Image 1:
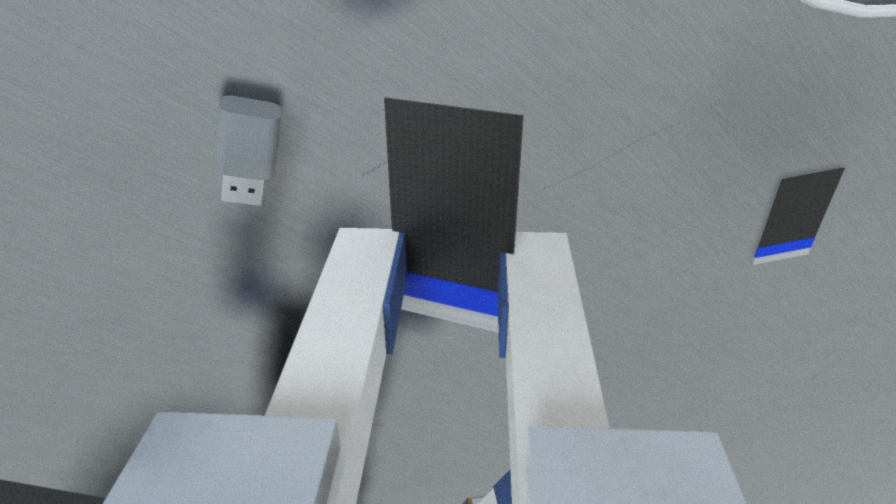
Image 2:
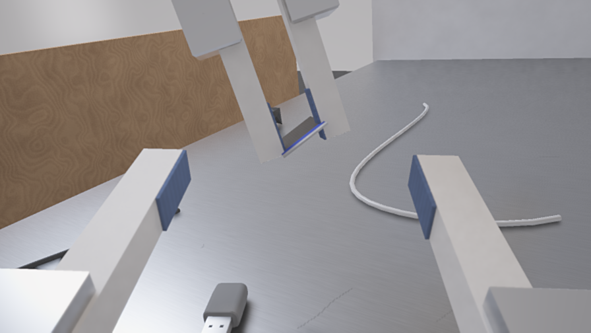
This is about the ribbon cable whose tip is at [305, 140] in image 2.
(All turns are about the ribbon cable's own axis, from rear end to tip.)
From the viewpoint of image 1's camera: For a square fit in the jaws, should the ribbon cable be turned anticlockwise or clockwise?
Anticlockwise
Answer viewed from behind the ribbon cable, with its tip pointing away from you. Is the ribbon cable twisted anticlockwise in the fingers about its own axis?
No
